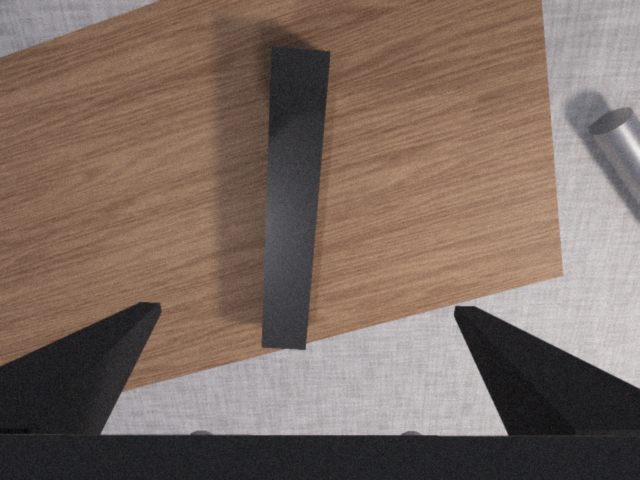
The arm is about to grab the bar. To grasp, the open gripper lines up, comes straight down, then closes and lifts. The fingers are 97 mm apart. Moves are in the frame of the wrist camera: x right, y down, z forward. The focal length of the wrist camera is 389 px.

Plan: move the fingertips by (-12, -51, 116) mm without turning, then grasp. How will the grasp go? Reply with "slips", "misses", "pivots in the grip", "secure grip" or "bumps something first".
secure grip
